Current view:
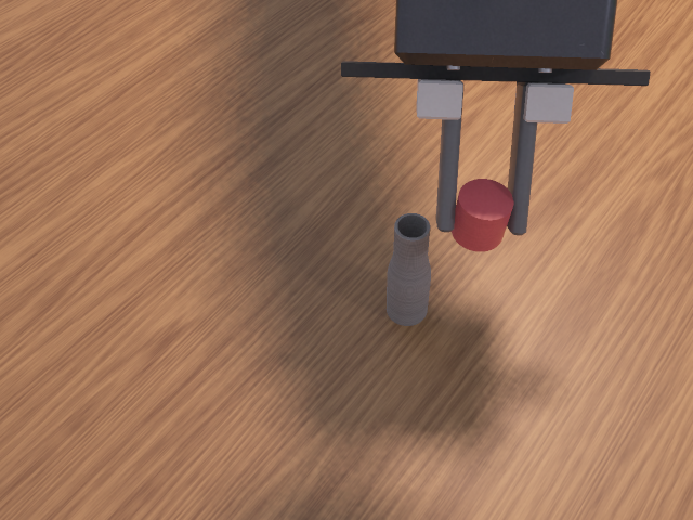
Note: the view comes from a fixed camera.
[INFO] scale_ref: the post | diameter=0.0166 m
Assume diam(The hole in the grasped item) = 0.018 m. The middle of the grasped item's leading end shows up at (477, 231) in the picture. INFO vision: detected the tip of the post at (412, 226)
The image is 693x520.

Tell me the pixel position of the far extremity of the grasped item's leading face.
(478, 212)
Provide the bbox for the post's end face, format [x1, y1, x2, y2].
[394, 212, 430, 240]
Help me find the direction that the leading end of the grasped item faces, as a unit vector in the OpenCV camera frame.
[-0.03, 0.60, 0.80]
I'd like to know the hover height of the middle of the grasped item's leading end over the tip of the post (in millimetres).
11.6 mm
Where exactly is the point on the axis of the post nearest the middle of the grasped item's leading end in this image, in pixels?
(413, 209)
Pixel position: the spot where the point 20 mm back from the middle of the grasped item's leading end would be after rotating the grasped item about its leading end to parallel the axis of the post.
(482, 200)
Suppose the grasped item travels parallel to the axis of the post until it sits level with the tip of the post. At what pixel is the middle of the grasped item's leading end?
(474, 247)
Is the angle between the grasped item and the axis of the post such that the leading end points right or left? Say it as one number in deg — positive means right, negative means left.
-3
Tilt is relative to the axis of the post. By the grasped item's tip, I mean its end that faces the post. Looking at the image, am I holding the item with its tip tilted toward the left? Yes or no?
Yes
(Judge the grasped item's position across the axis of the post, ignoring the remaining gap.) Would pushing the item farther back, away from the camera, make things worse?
No
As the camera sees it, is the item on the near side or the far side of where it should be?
the near side
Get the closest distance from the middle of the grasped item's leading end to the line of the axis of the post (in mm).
29.9 mm
